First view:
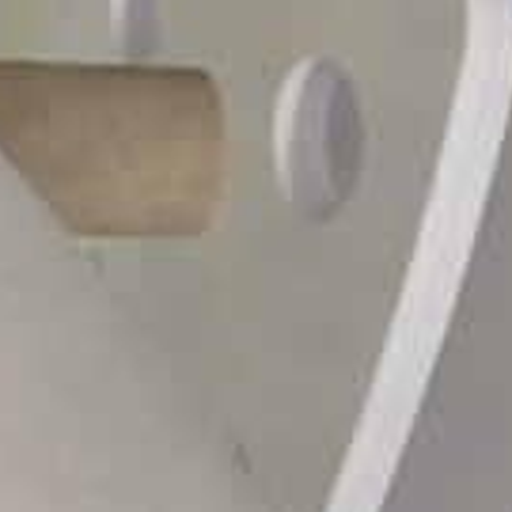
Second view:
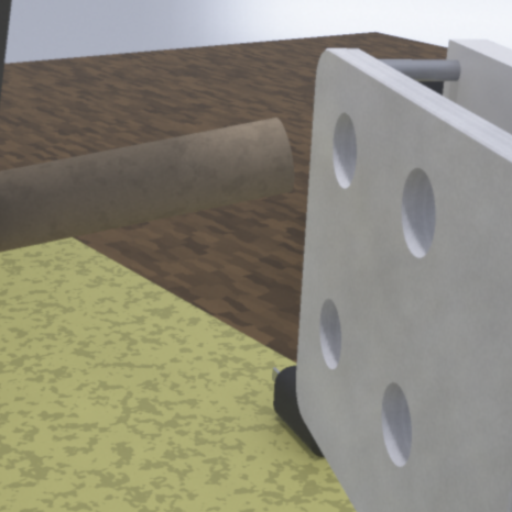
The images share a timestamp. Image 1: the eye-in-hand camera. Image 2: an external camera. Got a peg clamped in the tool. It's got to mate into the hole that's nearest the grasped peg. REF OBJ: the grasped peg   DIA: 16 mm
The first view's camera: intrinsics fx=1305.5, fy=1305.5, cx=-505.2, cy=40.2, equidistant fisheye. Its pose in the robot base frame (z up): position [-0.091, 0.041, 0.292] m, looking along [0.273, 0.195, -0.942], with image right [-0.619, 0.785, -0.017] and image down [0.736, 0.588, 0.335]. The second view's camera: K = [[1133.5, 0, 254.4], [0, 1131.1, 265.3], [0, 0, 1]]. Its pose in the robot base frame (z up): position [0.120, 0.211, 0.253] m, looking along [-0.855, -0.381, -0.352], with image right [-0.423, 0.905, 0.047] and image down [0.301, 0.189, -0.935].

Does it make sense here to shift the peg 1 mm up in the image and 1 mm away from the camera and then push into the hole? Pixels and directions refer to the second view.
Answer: Not yet. Swing the peg's tail end 10 deg up in the image, pivoting on its tip. Then make that move, and slide it straight in.
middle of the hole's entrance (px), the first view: [316, 139]
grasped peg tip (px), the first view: [195, 152]
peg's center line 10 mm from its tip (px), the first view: [97, 150]
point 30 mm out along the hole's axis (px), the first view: [49, 147]
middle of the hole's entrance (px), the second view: [344, 150]
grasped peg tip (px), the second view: [282, 154]
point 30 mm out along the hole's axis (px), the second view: [207, 153]
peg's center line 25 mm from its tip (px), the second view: [167, 178]
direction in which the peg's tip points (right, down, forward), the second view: [0.96, -0.21, 0.19]
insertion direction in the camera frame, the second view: [0.97, -0.04, 0.24]
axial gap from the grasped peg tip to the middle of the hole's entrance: 14 mm
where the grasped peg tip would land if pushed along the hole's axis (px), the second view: [345, 153]
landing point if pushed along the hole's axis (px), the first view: [312, 148]
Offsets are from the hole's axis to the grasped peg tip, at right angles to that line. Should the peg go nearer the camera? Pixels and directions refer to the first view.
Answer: Yes
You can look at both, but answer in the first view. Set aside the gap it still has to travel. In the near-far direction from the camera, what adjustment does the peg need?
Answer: Move it nearer the camera.
